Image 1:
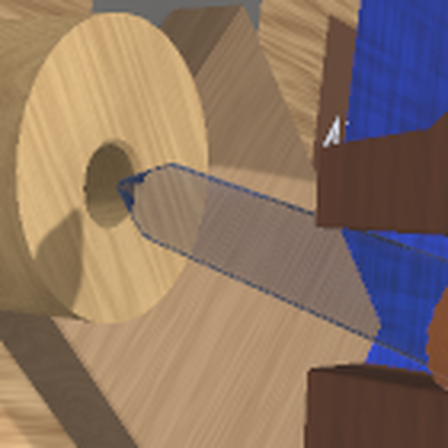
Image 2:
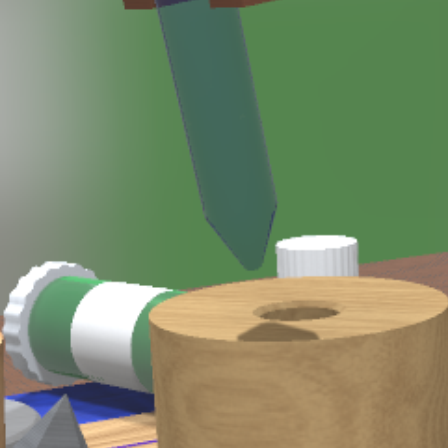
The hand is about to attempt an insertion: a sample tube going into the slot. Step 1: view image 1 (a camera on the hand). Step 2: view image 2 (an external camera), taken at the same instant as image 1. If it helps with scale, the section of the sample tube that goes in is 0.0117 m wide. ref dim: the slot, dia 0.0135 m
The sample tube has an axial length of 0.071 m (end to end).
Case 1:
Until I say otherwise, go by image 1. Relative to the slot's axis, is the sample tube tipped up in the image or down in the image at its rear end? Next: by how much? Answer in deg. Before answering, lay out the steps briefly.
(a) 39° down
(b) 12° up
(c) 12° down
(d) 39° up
Tip at [125, 186]
50 mm back along its center line: [367, 284]
If it were straight, that would be at [445, 201]
The difference has a component of 83.6 px down in the image
At about 8.33 px/mm, that's 83.6 / 8.33 = 10.0 mm
Its rear end leans asin(10.0 / 50) = 12° that way, so its tip points up in the image
Answer: c
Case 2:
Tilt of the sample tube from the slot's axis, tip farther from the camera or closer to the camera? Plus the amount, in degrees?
17° farther
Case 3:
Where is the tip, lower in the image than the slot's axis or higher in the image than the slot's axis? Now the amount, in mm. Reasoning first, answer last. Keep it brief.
Tip at [125, 186], slot at [114, 186]
Gap along the axis ≈ 8.6 mm
Pushed straight in, it lands at [81, 184]
Its miss has a component of 0.4 px up in the image
Scale that way ≈ 6.39 px/mm
Offset = 0.4 / 6.39 = 0.1 mm
Answer: 0.1 mm higher
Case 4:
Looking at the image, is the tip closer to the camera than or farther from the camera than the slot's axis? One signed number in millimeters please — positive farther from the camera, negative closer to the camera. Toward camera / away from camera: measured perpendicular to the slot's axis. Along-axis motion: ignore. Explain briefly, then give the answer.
Image 1: tip at [125, 186], slot at [114, 186]
Image 2: tip at [253, 265], slot at [299, 310]
Let g be the gap along the axis, d the offset away from image 1's camera, and s the offset downward in image 1
s ≈ -0.1 mm
In image 1 it looks 1.6 mm out along the axis: 0.79 g + 0.61 d = 1.6
In image 2 it looks -7.0 mm across the axis (right is positive): 0.84 d + 0.55 s = -7.0
Solving: g = 8.4 mm, d = -8.3 mm
Answer: -8.3
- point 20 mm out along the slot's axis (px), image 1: [220, 191]
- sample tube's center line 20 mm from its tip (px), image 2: [229, 154]
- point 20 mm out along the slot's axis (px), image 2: [293, 188]
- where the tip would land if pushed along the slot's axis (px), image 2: [256, 318]
